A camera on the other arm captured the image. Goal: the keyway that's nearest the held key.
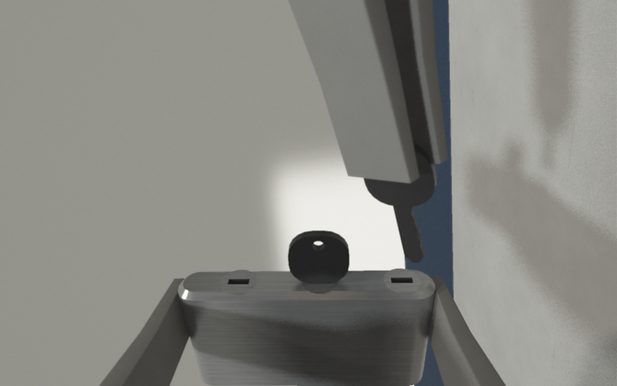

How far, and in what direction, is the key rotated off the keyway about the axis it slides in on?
21.2 degrees clockwise
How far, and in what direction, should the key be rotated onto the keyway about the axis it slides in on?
21.2 degrees counterclockwise
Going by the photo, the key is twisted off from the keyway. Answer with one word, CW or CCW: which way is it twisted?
CW
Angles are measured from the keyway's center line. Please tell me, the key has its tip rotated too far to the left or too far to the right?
Too far to the right.
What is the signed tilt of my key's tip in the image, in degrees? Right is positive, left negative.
13.1°
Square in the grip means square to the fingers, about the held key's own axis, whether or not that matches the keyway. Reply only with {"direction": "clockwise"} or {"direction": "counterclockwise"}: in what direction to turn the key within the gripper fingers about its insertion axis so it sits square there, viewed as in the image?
{"direction": "clockwise"}
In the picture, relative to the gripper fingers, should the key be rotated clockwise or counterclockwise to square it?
It should be rotated clockwise.
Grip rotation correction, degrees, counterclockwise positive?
-24.3°
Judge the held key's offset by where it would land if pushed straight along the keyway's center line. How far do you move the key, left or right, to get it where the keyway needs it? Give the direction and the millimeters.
4 mm left
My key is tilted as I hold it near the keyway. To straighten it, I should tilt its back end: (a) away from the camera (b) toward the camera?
a
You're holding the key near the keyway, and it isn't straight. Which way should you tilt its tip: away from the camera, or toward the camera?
toward
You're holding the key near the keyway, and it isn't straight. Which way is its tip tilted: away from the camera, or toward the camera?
away
